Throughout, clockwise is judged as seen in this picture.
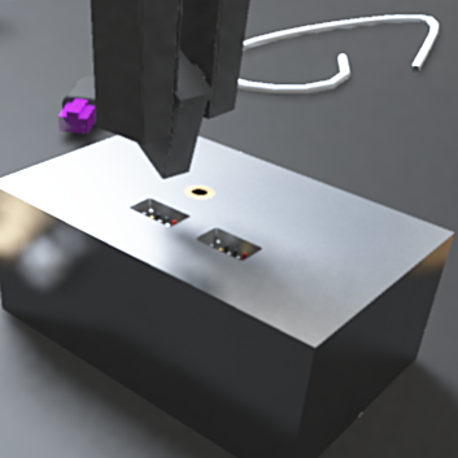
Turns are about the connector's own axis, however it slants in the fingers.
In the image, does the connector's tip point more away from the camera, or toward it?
away

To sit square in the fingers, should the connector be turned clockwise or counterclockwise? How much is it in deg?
counterclockwise, 16.0 degrees

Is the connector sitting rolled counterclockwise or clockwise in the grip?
clockwise
